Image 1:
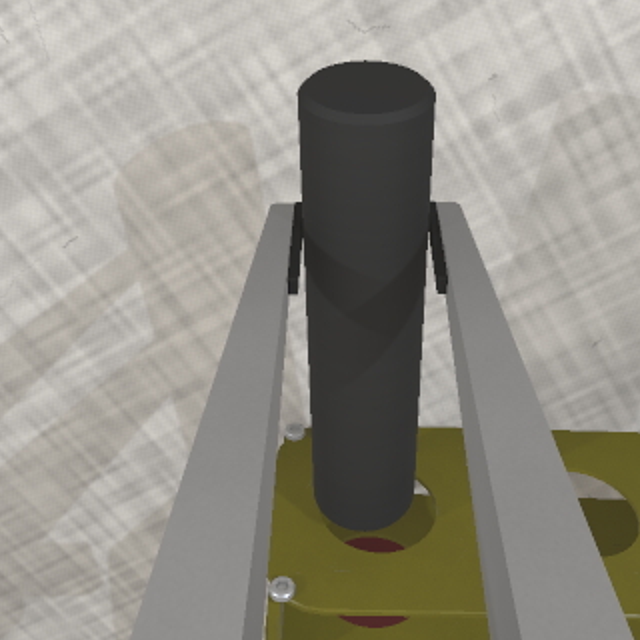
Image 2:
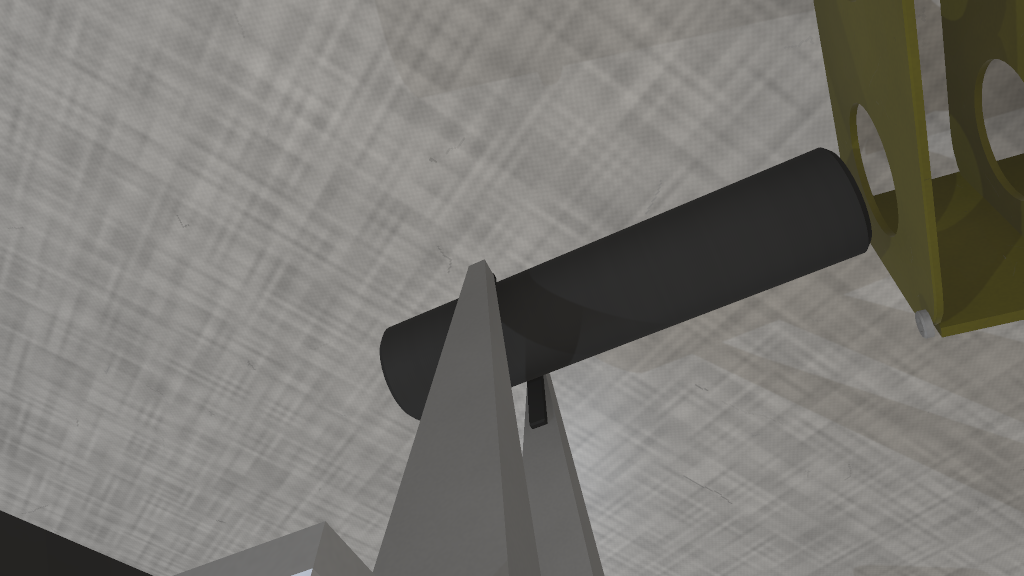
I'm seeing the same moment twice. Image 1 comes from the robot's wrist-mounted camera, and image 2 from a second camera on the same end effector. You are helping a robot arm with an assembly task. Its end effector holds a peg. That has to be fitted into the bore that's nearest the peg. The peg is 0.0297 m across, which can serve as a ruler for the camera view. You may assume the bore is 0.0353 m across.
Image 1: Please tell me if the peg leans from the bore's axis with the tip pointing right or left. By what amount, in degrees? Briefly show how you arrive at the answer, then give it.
Tip at [364, 490]
50 mm back along its center line: [364, 366]
If it were straight, that would be at [373, 349]
The difference has a component of 7.0 px left
At about 3.74 px/mm, that's 7.0 / 3.74 = 1.9 mm
Its back end leans asin(1.9 / 50) = 2° that way, so its tip points right
Final answer: Right, 2°
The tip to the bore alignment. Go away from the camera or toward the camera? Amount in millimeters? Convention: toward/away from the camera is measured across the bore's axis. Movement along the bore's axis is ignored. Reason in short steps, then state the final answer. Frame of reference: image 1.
Image 1: tip at [364, 490], bore at [378, 505]
Image 2: tip at [846, 197], bore at [872, 170]
Let g be the gap along the axis, d the offset away from image 1's camera, and s the offset to the right in image 1
s ≈ -4.5 mm
In image 1 it looks 3.6 mm out along the axis: 0.71 g + 0.71 d + 0.01 s = 3.6
In image 2 it looks 7.3 mm out along the axis: 0.98 g + 0.16 d - 0.11 s = 7.3
Solving: g = 7.3 mm, d = -2.2 mm
Final answer: Away, 2.2 mm
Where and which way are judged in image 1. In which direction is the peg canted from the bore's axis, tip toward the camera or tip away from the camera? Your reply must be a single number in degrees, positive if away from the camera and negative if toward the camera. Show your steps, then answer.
If it were straight, the peg would be seen about 46° from end-on
It's seen about 38° from end-on
Its back end leans 46 - 38 = 8° toward the camera, so its tip points away from the camera
Final answer: +8
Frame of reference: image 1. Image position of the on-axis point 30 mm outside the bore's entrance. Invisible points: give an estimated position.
[384, 425]
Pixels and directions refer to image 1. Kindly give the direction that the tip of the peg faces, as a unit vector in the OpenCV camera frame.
[-0.01, 0.85, 0.52]
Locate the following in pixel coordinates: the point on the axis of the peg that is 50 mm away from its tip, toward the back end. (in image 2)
[663, 271]
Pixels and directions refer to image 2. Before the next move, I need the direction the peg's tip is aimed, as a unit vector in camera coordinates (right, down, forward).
[0.90, -0.37, -0.21]
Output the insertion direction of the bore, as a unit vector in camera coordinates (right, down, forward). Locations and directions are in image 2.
[0.92, -0.26, -0.30]
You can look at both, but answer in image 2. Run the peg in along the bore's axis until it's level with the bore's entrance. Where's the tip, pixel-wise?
[877, 189]
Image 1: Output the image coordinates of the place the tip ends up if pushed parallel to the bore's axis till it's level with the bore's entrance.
[362, 509]
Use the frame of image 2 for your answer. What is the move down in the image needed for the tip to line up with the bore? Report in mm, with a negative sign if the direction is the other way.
-4.9
